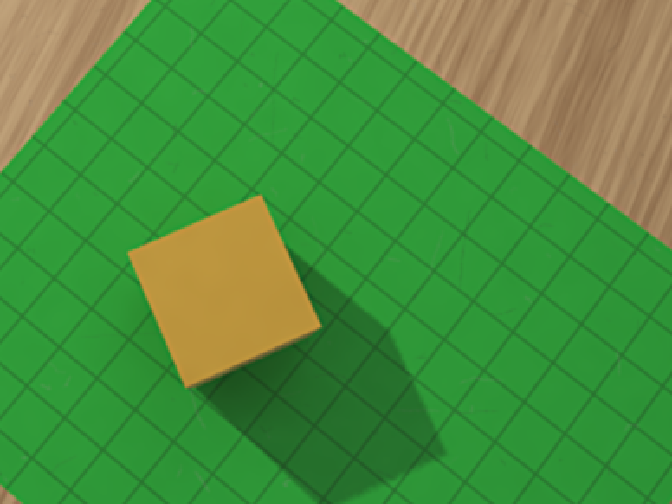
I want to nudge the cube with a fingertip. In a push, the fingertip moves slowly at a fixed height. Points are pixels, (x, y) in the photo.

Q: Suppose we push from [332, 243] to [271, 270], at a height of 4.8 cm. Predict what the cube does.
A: It slides along with almost no turn.
